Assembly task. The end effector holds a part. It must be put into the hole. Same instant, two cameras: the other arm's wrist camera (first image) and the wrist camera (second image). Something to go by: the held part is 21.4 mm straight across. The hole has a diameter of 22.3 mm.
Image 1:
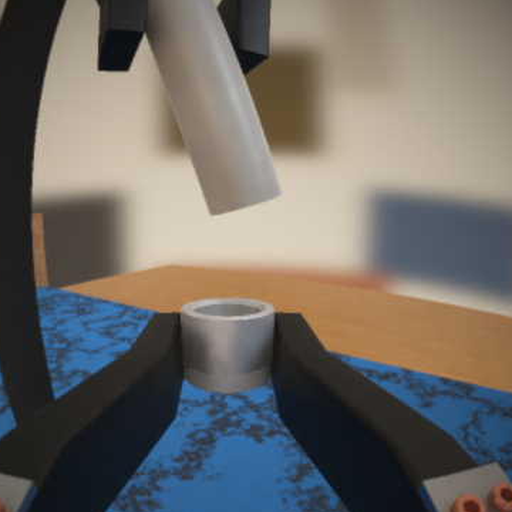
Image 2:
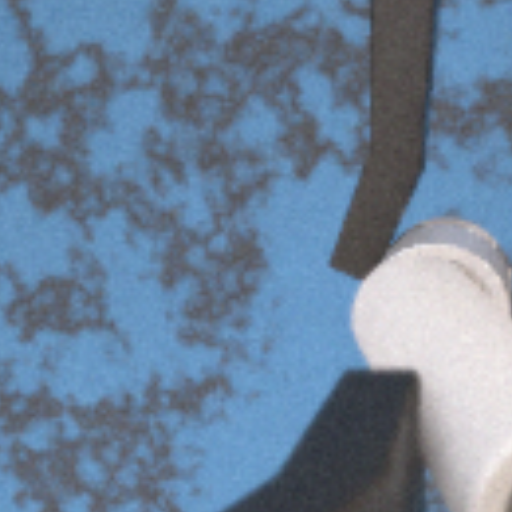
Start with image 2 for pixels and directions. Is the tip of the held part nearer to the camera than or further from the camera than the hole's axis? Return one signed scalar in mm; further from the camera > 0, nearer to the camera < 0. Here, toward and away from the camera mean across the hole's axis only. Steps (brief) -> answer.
Image 2: tip at (414, 314), hole at (436, 316)
Image 1: tip at (246, 203), hole at (227, 306)
Let g be the gap along the axis, d the offset away from image 2's camera, and s the offset to the right in image 2
s ≈ -4.0 mm
In image 2 it looks 0.7 mm out along the axis: 0.34 g + 0.94 d + 0.03 s = 0.7
In image 1 it looks 29.2 mm out along the axis: 0.98 g + 0.22 d - 0.03 s = 29.2
Solving: g = 32.1 mm, d = -10.7 mm
So: -10.7
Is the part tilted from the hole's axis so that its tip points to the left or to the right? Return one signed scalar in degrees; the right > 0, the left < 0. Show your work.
Tip at (414, 314)
30 mm back along its center line: (464, 378)
If it were straight, that would be at (389, 385)
The difference has a component of 69.8 px to the right
At about 7.19 px/mm, that's 69.8 / 7.19 = 9.7 mm
Its back end leans asin(9.7 / 30) = 19° that way, so its tip points to the left
So: -19
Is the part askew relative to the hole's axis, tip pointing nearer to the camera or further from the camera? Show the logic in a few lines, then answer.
Tip at (414, 314)
30 mm back along its center line: (464, 378)
If it were straight, that would be at (389, 385)
The difference has a component of 24.2 px nearer to the camera
At about 6.58 px/mm, that's 24.2 / 6.58 = 3.7 mm
Its back end leans asin(3.7 / 30) = 7° that way, so its tip points further from the camera
So: Further
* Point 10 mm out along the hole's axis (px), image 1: (227, 276)
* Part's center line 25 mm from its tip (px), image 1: (218, 121)
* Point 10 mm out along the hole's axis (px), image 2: (431, 333)
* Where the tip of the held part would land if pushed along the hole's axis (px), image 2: (433, 262)
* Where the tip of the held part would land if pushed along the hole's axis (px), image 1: (245, 314)
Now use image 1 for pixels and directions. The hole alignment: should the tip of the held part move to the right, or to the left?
Left
